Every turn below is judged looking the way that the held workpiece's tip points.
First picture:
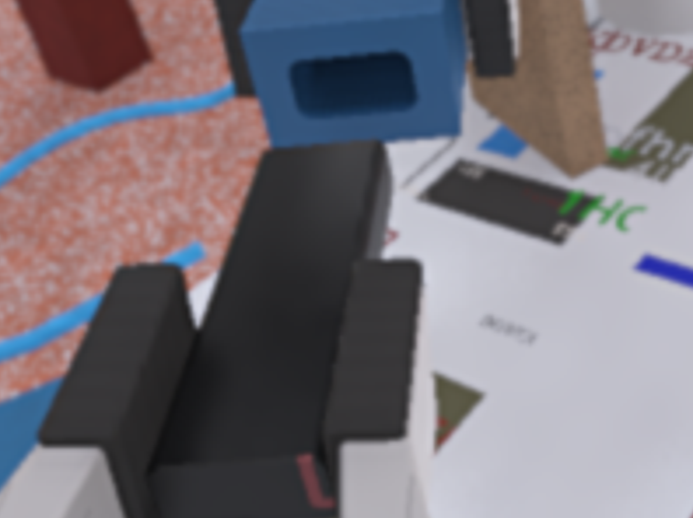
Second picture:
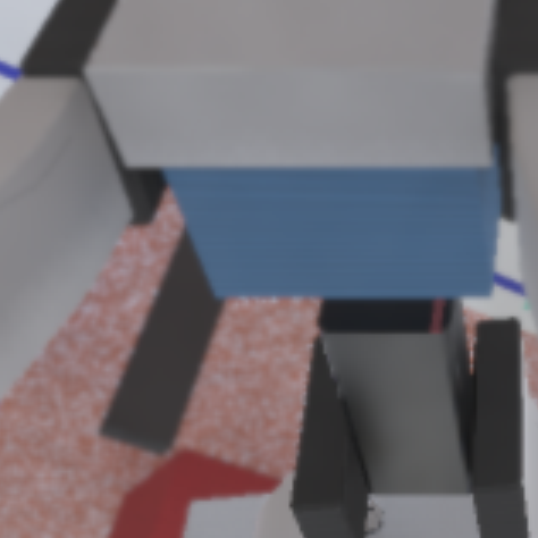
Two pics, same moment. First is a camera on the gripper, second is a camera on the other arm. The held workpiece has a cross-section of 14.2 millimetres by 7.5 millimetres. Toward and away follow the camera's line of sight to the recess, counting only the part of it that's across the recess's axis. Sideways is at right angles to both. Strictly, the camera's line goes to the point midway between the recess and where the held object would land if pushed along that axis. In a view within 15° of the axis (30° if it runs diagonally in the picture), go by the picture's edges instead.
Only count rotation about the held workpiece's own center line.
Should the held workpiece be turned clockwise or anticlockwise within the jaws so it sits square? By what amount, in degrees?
5° clockwise

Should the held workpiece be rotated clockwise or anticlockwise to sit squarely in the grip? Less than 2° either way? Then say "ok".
clockwise
